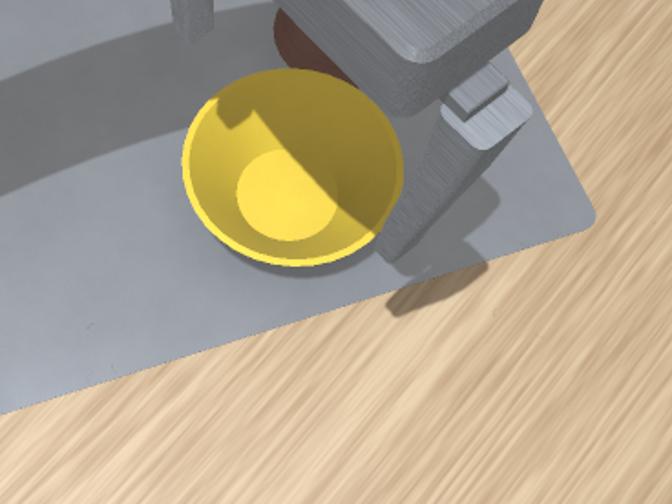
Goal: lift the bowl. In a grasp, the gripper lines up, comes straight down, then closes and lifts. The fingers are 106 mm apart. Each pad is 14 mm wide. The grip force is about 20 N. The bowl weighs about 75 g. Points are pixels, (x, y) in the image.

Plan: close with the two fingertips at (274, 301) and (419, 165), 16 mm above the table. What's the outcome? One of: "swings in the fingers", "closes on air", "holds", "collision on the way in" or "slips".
slips
